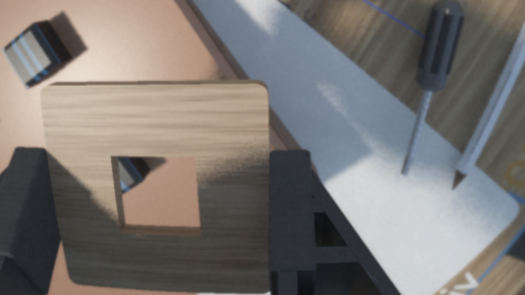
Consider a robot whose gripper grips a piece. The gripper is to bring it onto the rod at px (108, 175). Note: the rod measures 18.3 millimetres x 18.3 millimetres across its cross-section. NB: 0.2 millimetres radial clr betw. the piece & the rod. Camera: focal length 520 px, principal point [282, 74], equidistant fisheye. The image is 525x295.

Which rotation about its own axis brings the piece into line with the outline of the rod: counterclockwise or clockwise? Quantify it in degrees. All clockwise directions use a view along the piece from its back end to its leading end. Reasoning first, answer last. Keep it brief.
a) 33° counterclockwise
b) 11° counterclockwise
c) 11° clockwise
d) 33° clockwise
Across its leading end, its midline runs from [60, 184] to [270, 189]
Matched to the rod, that would run from [83, 236] to [251, 131]
So it's rolled about 33° clockwise
Final answer: a
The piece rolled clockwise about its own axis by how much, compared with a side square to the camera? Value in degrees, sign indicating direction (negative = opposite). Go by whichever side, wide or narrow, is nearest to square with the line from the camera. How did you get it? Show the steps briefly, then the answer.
Across its leading end, its midline runs from [60, 184] to [270, 189]
Square to the camera, that would run from [68, 131] to [255, 242]
So it's rolled about 32° counterclockwise
Final answer: -32
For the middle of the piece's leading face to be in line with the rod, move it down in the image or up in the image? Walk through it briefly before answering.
Leading end at [160, 188], rod at [108, 175]
Gap along the axis ≈ 65.6 mm
Pushed straight on, it lands at [203, 114]
Its miss has a component of 63.7 px up in the image
Scale that way ≈ 2.68 px/mm
Offset = 63.7 / 2.68 = 23.8 mm
Final answer: down
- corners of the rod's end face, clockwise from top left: [83, 169], [111, 150], [134, 182], [106, 199]
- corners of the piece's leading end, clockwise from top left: [48, 81], [268, 79], [272, 283], [76, 274]
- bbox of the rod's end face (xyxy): [83, 150, 134, 199]
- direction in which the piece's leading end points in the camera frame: [0.01, -0.18, 0.98]
